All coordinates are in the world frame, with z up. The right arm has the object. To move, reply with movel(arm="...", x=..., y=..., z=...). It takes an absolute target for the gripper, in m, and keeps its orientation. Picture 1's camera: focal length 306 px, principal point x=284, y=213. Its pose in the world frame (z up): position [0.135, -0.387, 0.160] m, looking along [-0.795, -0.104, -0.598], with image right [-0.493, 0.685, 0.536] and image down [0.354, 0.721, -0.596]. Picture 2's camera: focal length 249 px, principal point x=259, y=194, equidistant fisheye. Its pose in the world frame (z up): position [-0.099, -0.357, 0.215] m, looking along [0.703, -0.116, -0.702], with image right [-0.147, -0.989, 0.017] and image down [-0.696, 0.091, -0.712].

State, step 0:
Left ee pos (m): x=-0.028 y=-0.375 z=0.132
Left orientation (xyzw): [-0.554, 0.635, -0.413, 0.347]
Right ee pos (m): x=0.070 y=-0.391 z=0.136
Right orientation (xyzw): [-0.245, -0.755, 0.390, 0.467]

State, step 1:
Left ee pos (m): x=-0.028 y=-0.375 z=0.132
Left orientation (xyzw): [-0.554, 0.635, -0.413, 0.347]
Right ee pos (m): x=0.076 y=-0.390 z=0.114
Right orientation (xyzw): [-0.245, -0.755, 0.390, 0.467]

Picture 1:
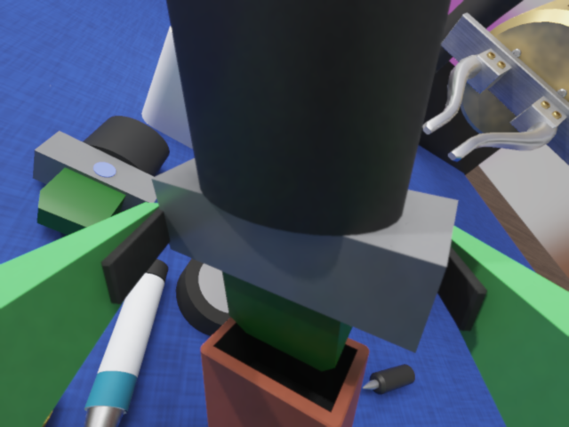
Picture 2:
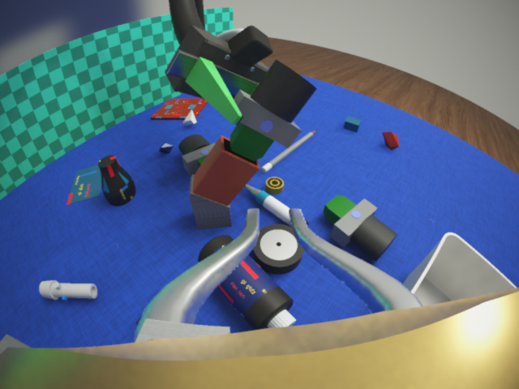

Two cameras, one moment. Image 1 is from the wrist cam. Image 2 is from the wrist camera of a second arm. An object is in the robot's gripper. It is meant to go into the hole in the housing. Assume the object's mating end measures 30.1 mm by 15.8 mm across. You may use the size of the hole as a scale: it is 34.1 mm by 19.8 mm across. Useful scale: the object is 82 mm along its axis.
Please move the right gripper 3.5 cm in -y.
movel(arm="right", x=0.076, y=-0.425, z=0.114)
